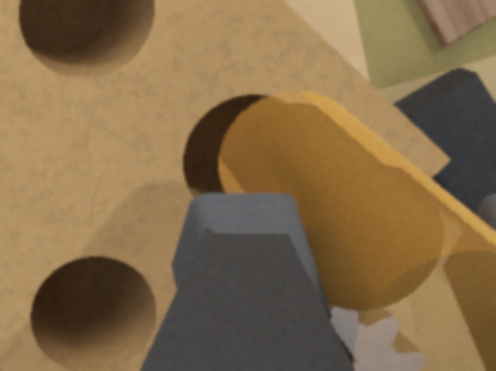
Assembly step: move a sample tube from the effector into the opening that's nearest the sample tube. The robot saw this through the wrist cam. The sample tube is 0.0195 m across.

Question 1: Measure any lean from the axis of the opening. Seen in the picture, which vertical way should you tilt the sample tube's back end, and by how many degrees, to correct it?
Up, 4°
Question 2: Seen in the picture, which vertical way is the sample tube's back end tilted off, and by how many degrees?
Down, 4°
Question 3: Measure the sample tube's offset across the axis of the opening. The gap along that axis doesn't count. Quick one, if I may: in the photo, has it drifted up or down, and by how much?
Up, 4.4 mm
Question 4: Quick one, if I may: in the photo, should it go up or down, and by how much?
Down, 4.4 mm
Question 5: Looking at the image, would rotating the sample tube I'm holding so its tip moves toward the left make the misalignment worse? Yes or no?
No
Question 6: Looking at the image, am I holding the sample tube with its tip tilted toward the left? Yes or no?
No
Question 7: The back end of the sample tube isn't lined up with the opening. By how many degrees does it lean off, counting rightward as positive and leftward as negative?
-3°
